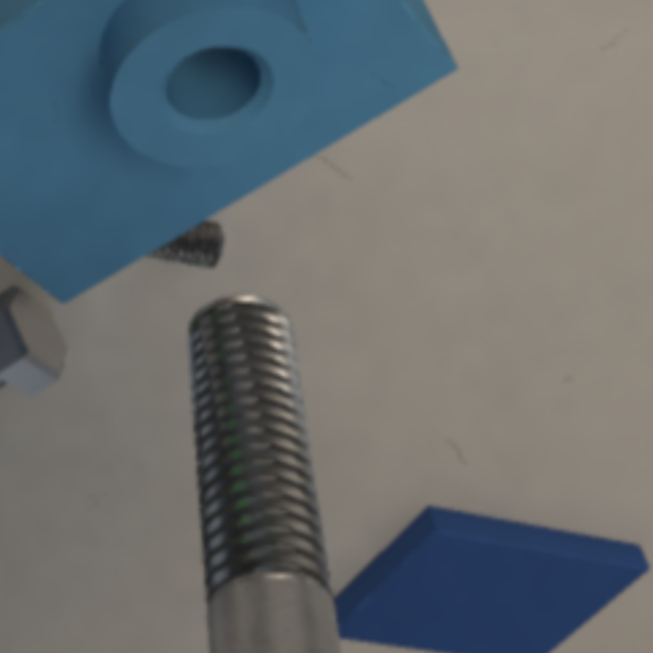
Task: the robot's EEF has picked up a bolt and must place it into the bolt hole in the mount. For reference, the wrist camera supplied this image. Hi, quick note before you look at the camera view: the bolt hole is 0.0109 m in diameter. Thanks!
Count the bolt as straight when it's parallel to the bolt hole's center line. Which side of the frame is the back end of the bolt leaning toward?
Left
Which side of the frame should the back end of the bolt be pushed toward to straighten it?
Right
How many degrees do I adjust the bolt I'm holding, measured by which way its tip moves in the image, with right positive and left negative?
-7°
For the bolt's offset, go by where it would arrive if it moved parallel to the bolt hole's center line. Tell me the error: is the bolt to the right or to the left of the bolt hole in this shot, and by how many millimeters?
To the left, 4.5 millimeters
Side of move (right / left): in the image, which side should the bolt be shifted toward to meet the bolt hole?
Right
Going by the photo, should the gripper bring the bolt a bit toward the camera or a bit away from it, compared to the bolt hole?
A bit away from the camera, 2.6 mm.
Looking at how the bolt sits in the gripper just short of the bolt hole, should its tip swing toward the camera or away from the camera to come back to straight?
Its tip should swing 7° toward the camera.
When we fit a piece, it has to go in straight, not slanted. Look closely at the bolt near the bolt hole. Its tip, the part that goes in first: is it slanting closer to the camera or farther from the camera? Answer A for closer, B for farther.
B
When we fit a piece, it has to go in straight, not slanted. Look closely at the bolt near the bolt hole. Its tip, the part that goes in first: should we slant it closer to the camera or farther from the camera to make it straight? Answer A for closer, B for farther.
A
